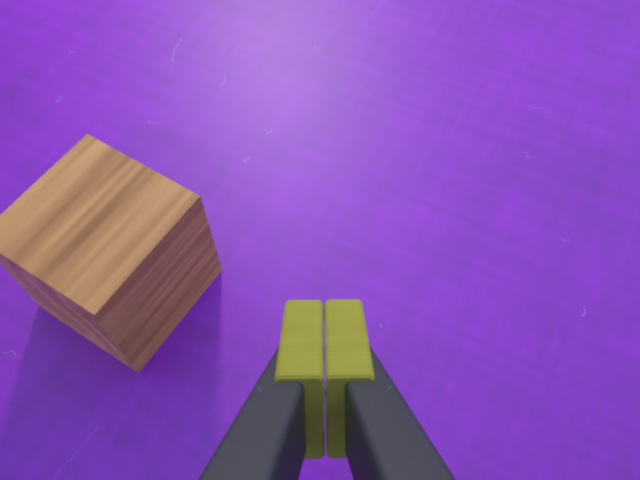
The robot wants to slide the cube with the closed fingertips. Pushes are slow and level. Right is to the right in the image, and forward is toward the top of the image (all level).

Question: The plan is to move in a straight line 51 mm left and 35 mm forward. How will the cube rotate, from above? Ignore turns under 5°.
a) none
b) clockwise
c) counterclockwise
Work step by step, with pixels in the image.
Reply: The push goes from [323, 333] to [136, 214].
In the image, it goes mostly left.
The center of mass is at [113, 255]. Projected to the push's height, it's at [99, 231].
The push's line passes above the center of mass.
Pushing left, above the center of mass, turns it counterclockwise.
Answer: c
